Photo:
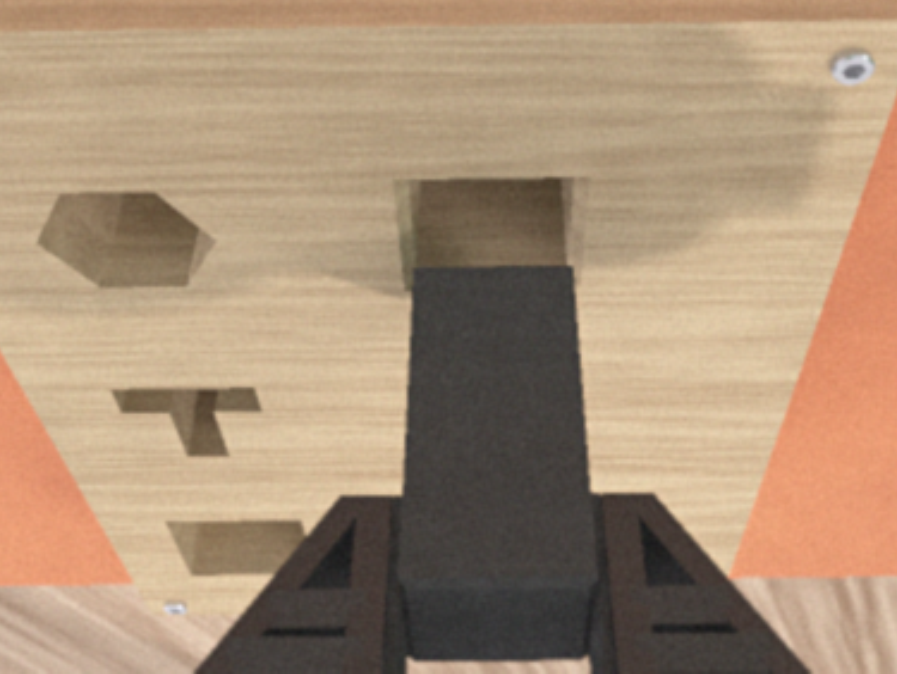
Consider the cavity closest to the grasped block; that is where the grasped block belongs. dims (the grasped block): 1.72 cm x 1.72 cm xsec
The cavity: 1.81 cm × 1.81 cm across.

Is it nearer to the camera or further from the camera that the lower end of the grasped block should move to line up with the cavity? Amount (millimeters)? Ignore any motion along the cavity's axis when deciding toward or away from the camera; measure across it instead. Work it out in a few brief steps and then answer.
Tip at (493, 310), cavity at (491, 237)
Gap along the axis ≈ 6.5 mm
Pushed straight in, it lands at (492, 262)
Its miss has a component of 25.2 px further from the camera
Scale that way ≈ 5.19 px/mm
Offset = 25.2 / 5.19 = 4.9 mm
Answer: nearer, 4.9 mm
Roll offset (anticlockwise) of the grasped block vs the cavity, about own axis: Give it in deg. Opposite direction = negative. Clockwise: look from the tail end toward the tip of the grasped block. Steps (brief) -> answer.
Across its tip, its midline runs from (423, 310) to (563, 309)
Matched to the cavity, that would run from (423, 310) to (563, 309)
So it's rolled about 0°
Answer: 0
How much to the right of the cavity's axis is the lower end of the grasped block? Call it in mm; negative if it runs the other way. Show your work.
Tip at (493, 310), cavity at (491, 237)
Gap along the axis ≈ 6.5 mm
Pushed straight in, it lands at (492, 262)
Its miss has a component of 0.7 px to the right
Scale that way ≈ 8.7 px/mm
Offset = 0.7 / 8.7 = 0.1 mm
Answer: 0.1
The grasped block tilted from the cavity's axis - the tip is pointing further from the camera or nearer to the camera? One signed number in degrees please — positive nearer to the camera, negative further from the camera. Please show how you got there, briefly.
Tip at (493, 310)
30 mm back along its center line: (497, 571)
If it were straight, that would be at (497, 578)
The difference has a component of 6.3 px nearer to the camera
At about 4.22 px/mm, that's 6.3 / 4.22 = 1.5 mm
Its tail end leans asin(1.5 / 30) = 3° that way, so its tip points further from the camera
Answer: -3
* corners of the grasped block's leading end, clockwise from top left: (420, 266), (566, 265), (561, 349), (426, 351)
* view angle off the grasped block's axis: 54°
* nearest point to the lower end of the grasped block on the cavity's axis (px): (492, 285)
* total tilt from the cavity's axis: 3°
